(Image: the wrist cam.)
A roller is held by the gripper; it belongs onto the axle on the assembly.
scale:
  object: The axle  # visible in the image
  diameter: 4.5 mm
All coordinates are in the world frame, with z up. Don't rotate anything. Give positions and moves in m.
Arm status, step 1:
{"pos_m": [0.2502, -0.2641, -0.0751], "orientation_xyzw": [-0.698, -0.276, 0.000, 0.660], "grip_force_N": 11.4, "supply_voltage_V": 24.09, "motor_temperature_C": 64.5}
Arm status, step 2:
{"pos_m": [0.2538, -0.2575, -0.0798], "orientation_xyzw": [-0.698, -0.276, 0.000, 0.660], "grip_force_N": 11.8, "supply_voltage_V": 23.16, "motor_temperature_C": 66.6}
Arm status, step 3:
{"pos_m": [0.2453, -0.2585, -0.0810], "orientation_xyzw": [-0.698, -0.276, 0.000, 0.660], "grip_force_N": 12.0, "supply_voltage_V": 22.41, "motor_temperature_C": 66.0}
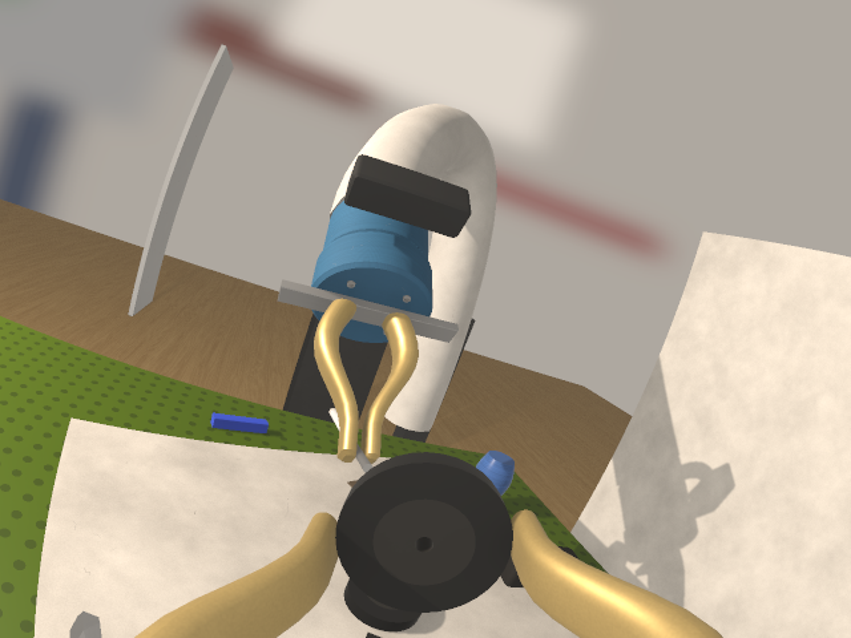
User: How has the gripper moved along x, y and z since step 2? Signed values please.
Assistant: [-0.0085, -0.0010, -0.0012]
